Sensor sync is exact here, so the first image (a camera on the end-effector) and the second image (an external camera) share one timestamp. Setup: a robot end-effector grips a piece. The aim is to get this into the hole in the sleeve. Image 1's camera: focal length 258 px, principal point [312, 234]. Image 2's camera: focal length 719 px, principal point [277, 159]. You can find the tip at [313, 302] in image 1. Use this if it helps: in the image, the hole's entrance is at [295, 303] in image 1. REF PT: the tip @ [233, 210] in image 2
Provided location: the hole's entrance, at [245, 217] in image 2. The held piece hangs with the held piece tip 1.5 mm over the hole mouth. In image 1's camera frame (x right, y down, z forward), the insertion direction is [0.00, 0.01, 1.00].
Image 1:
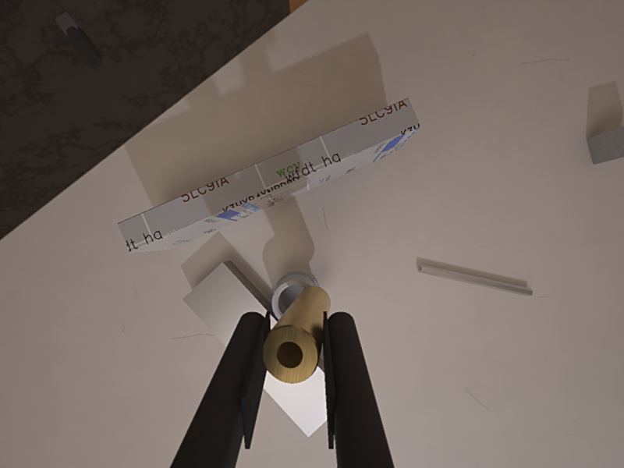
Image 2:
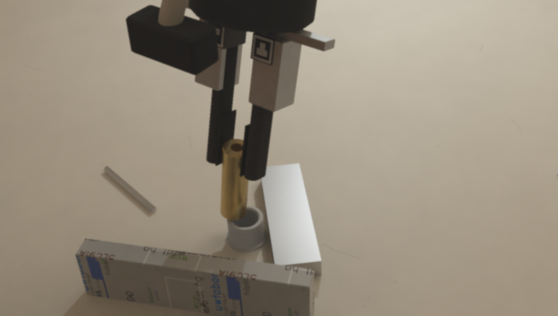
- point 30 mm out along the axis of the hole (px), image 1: [290, 319]
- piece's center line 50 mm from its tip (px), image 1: [296, 339]
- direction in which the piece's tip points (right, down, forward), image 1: [0.13, -0.01, 0.99]
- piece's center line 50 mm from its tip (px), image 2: [236, 161]
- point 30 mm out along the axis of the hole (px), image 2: [242, 186]
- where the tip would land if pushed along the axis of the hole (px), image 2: [233, 212]
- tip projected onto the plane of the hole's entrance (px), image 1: [313, 302]
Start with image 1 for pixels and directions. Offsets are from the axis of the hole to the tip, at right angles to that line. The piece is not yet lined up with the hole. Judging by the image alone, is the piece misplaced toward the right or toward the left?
Toward the right
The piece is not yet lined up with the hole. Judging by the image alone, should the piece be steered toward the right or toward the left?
Toward the left
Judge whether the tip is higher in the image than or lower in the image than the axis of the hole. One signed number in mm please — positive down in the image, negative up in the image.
-0.4
